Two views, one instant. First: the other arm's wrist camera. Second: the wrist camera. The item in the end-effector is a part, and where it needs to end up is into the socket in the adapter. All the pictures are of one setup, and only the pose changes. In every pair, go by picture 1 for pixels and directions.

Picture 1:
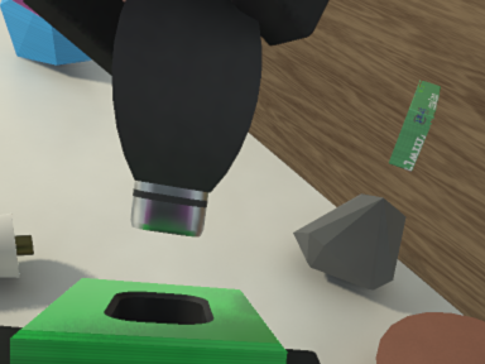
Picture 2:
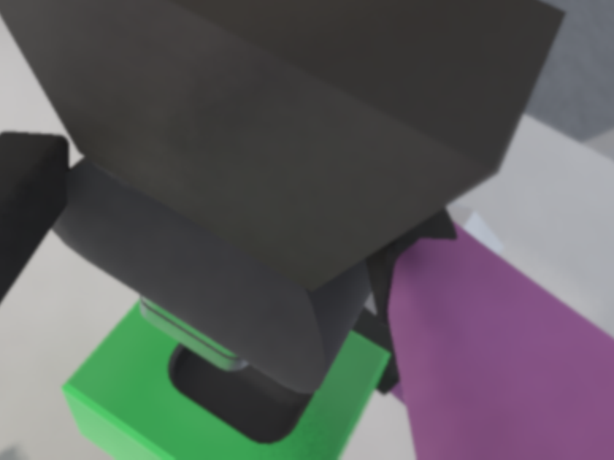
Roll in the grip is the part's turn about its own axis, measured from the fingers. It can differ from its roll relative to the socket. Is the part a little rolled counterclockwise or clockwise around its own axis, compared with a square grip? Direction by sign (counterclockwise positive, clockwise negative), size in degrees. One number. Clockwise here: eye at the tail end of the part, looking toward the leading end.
-29
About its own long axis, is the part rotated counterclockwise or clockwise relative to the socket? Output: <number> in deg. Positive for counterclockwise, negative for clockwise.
2

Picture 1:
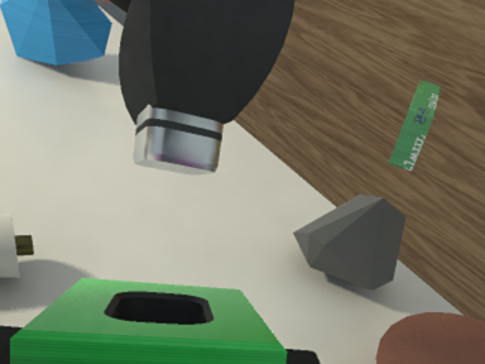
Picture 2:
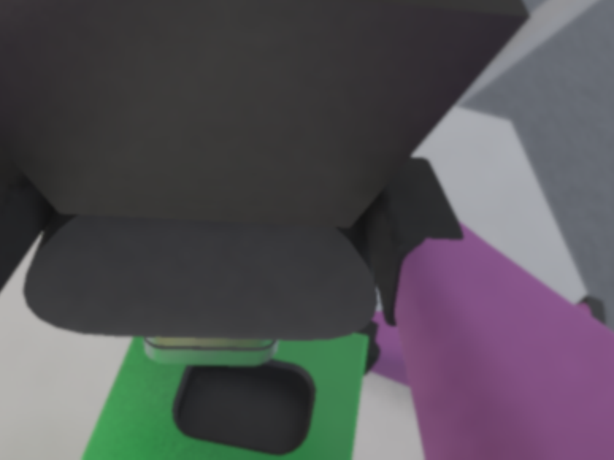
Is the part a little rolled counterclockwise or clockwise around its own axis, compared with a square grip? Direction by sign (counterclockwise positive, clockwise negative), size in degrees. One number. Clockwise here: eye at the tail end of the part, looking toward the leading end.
0
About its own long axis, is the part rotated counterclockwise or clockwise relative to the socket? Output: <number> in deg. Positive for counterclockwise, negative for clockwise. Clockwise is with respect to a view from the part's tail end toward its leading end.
11

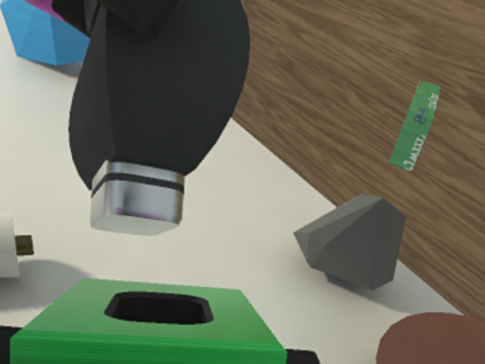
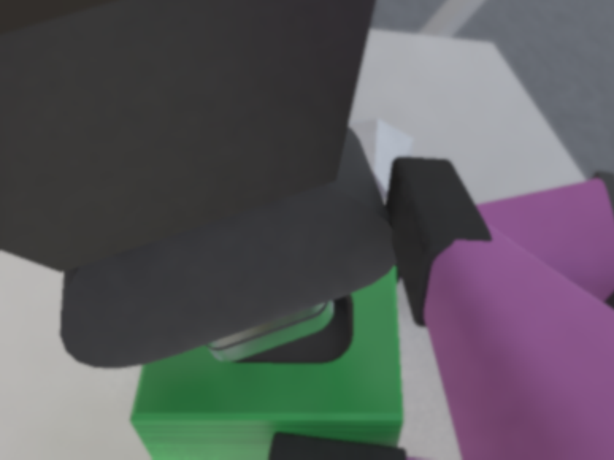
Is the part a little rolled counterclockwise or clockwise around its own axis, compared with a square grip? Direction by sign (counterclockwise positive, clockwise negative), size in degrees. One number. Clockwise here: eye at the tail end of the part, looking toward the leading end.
13
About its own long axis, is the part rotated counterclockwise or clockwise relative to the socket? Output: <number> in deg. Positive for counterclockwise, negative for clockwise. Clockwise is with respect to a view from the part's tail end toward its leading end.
15

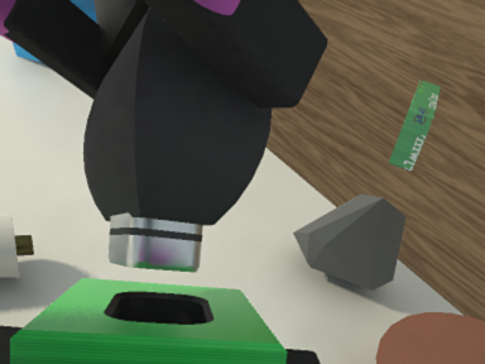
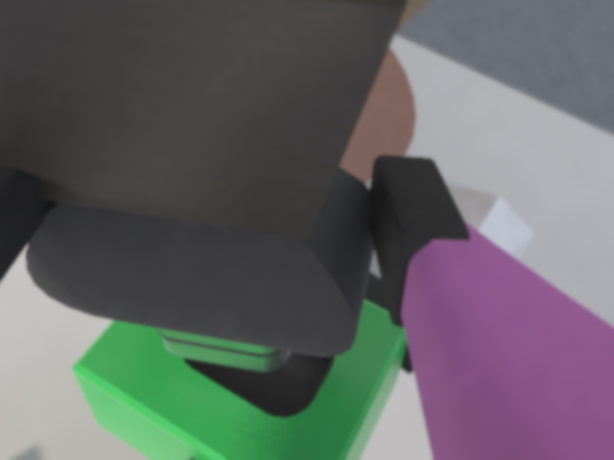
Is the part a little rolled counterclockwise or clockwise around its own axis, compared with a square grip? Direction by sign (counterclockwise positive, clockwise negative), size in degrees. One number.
-14
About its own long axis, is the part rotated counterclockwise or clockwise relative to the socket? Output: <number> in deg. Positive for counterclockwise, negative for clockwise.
17

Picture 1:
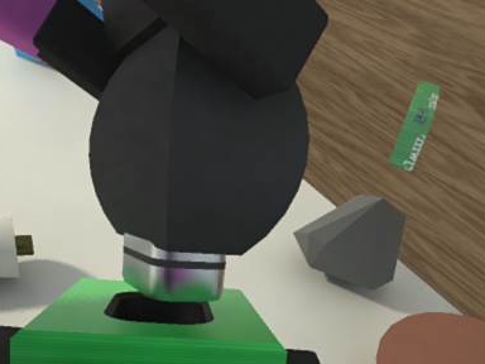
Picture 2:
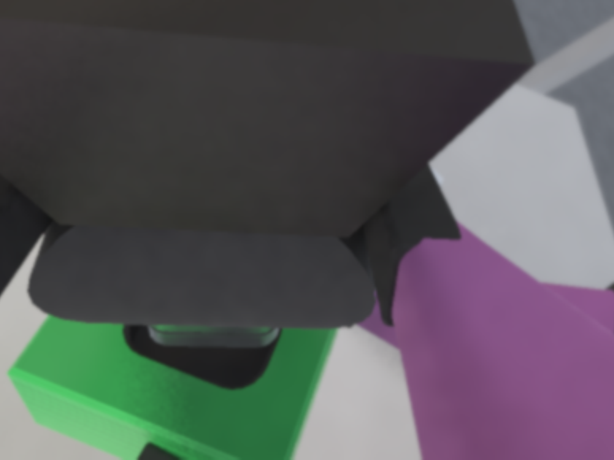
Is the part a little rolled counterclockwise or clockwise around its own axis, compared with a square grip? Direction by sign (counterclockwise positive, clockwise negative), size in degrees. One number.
0
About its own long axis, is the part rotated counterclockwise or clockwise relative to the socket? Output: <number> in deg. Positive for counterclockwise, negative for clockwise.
20
